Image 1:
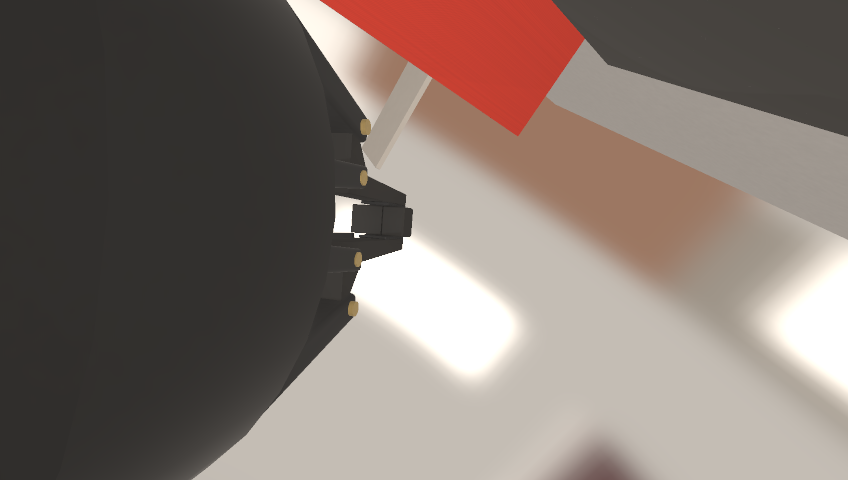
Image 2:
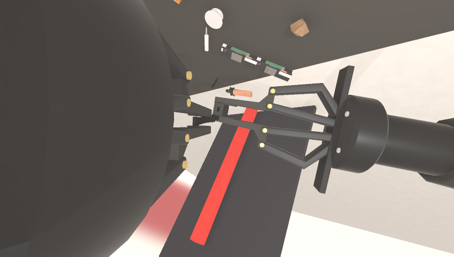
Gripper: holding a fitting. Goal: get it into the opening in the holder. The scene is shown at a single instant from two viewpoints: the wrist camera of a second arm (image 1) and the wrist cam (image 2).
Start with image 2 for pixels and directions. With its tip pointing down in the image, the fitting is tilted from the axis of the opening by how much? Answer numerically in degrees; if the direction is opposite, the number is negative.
-4
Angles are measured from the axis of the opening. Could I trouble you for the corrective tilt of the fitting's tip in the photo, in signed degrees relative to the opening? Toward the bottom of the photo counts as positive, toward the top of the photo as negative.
+4°
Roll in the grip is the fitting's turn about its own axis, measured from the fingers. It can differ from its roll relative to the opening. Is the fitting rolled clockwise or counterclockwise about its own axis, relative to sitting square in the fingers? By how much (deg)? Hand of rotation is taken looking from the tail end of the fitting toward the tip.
Hard to tell from this view: probably between 35° clockwise and 16° counterclockwise. I'd look again from closer, or from another side.
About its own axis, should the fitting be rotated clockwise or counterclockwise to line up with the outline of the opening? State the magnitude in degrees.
Hard to tell from this view: somewhere between 19° clockwise and 32° counterclockwise. I'd look again from closer, or from another side.
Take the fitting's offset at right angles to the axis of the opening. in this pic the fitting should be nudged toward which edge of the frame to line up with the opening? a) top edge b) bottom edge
a
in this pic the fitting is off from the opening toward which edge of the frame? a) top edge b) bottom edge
b
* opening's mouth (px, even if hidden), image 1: (357, 218)
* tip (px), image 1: (353, 237)
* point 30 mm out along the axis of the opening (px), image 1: (301, 214)
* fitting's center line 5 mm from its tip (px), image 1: (343, 237)
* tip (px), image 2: (218, 117)
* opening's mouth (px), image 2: (218, 109)
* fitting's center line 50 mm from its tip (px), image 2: (198, 120)
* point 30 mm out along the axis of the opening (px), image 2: (208, 107)
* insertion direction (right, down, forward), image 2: [0.23, -0.04, 0.97]
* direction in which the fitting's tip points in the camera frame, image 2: [0.26, -0.10, 0.96]
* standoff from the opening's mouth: 0.6 mm
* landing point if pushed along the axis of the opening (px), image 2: (218, 117)
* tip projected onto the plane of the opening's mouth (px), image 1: (354, 237)
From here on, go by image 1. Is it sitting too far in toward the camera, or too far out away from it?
Too far in toward the camera
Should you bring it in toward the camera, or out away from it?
Out away from it
